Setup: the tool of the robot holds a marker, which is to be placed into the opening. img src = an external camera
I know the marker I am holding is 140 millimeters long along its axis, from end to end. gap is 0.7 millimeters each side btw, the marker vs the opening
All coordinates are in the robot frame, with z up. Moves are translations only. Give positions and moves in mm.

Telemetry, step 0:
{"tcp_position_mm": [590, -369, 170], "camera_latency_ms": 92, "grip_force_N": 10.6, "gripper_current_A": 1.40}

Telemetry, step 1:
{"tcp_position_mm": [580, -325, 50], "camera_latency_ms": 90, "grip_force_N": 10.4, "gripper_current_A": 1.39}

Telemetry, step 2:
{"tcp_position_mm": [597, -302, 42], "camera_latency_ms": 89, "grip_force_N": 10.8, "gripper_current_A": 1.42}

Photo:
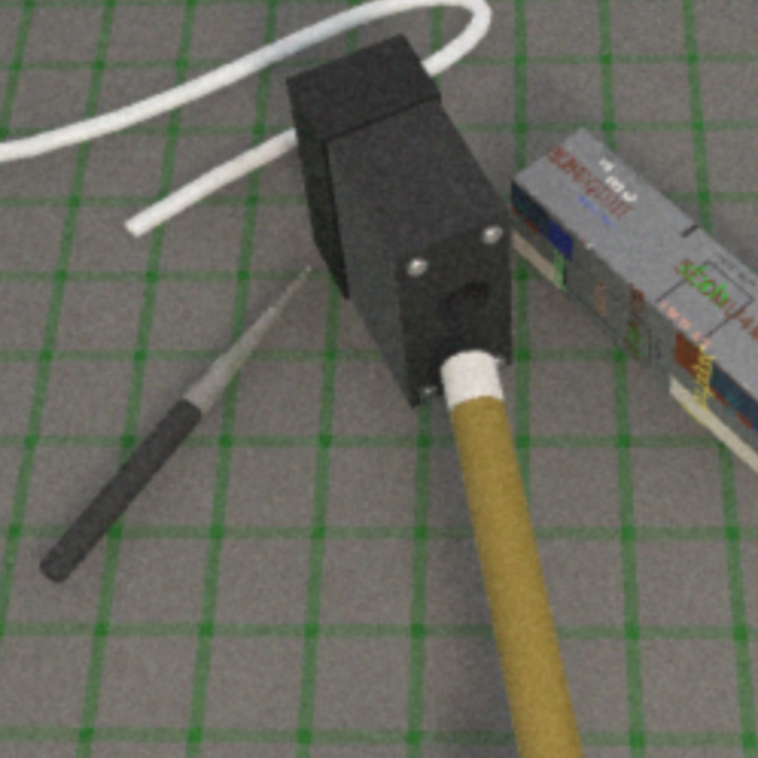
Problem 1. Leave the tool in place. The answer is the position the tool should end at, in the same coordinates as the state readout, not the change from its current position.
[597, -302, 42]
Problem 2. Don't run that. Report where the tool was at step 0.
[590, -369, 170]
